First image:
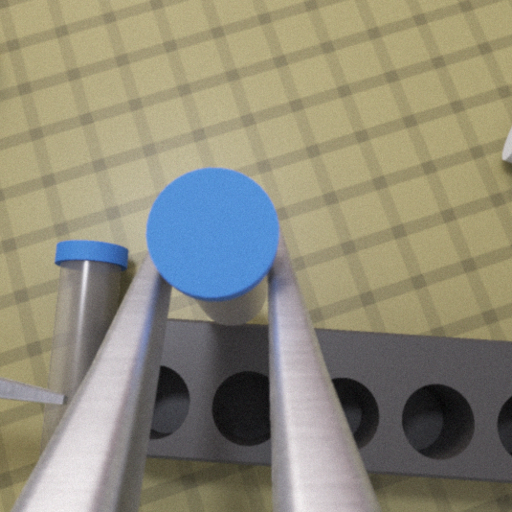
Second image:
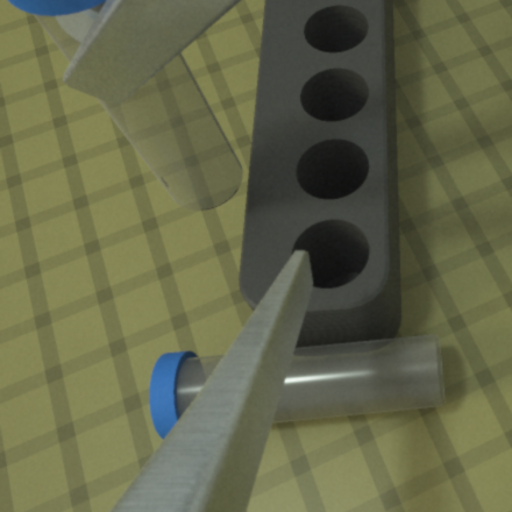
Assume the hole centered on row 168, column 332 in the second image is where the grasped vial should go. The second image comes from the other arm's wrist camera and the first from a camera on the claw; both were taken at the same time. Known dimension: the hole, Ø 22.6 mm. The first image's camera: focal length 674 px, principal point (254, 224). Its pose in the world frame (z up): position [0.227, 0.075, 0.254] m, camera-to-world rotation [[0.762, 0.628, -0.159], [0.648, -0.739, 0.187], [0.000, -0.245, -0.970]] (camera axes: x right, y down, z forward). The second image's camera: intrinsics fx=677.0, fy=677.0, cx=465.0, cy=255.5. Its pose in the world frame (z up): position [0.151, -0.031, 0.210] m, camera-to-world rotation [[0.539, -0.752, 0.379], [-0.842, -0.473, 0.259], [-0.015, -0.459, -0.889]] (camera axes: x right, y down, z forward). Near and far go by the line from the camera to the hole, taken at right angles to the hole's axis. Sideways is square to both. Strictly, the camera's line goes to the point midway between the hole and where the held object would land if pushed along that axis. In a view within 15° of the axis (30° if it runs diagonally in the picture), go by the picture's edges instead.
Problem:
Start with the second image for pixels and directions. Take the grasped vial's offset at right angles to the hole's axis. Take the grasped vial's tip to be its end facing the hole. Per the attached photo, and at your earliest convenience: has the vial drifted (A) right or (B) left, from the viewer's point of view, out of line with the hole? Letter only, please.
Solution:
B
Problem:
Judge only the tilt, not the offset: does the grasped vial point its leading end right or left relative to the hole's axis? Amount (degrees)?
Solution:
0.0°
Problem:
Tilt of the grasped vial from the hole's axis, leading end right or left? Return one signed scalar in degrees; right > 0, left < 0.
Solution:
0.0
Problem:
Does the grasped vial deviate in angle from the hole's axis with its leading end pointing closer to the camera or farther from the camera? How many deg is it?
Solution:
0.9° farther
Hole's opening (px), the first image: (248, 408)
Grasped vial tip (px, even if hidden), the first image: (232, 291)
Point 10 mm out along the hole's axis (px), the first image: (247, 408)
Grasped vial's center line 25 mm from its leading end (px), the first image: (227, 278)
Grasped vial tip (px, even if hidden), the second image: (206, 180)
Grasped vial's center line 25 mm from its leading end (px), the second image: (172, 127)
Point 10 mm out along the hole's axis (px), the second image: (326, 149)
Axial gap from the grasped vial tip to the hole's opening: 9 mm
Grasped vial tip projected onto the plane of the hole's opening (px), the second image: (216, 196)
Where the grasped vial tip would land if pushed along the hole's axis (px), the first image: (233, 295)
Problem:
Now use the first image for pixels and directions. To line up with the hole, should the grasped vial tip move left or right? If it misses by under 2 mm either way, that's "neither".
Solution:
Right
